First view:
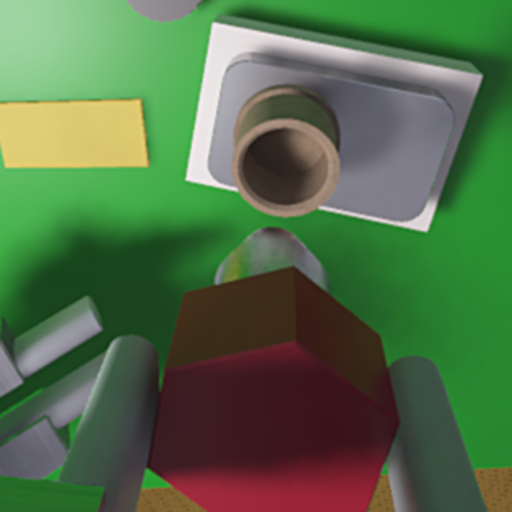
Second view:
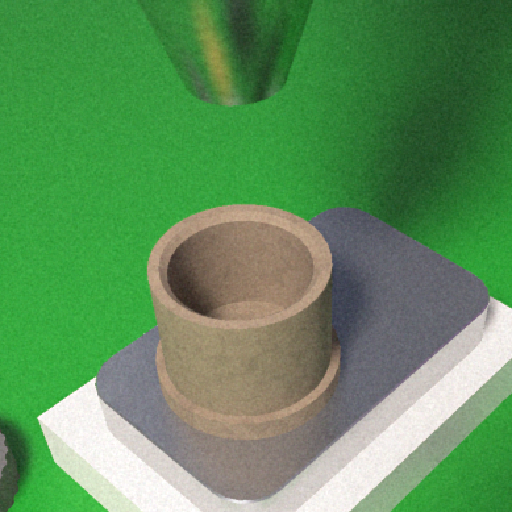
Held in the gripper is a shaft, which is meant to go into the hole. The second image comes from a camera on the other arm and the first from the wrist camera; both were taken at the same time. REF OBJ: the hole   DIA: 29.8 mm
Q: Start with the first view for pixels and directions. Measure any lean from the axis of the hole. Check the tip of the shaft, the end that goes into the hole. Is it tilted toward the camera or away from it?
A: Away from it
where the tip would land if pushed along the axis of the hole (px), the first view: (277, 181)
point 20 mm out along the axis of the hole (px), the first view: (283, 197)
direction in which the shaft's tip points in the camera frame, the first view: [0.12, -0.33, 0.94]
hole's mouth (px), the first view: (284, 169)
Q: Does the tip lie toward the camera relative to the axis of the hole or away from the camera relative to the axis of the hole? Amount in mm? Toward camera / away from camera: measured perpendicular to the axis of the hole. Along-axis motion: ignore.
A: 5 mm away
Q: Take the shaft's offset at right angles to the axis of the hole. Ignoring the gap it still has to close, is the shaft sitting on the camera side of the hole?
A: No
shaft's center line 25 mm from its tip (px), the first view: (271, 309)
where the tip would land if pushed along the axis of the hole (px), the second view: (252, 278)
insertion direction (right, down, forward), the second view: [-0.01, 0.65, 0.76]
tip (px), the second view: (235, 78)
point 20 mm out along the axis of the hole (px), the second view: (232, 182)
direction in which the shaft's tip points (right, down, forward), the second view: [0.00, 0.68, 0.73]
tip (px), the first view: (272, 253)
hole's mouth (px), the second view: (240, 262)
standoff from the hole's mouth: 44 mm
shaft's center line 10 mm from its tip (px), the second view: (229, 18)
